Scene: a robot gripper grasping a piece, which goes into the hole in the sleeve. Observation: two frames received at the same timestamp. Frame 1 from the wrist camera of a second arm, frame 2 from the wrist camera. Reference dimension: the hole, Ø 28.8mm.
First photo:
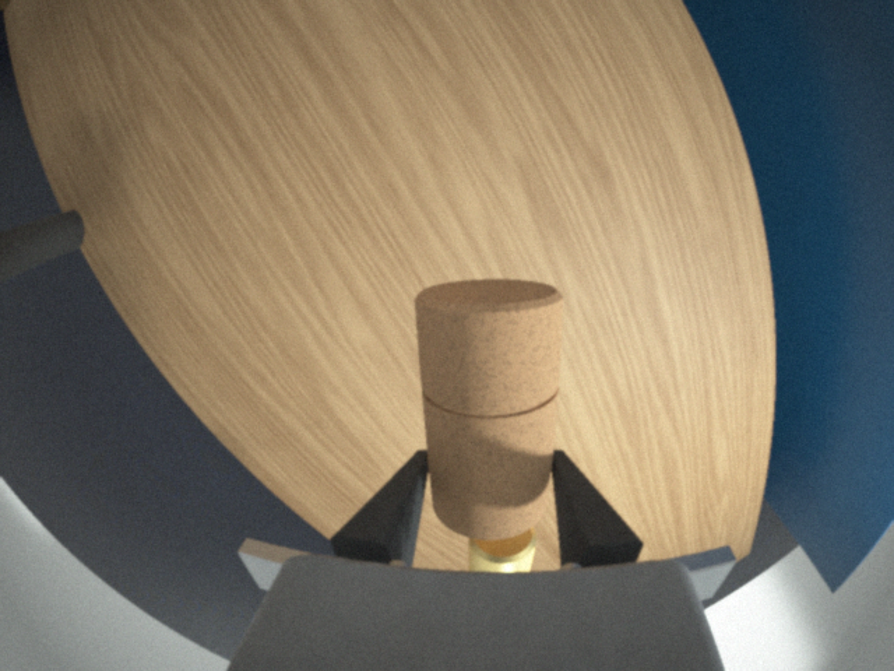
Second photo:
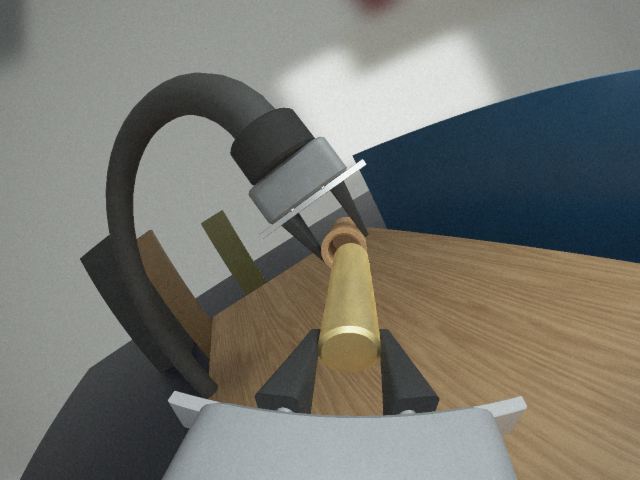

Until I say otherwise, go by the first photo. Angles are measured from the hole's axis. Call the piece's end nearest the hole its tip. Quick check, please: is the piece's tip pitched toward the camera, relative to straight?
Yes

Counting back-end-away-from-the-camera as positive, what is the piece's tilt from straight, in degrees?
5 degrees

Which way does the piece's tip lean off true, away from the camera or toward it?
Toward

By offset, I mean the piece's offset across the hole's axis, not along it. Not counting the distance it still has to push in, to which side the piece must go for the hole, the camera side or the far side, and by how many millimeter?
To the camera side, 4.2 mm.

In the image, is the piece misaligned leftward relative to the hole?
No

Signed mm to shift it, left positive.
5.6 mm

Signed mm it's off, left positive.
-5.6 mm

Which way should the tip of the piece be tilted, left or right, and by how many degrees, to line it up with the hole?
Left, 2 degrees

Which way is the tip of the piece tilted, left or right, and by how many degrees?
Right, 2 degrees
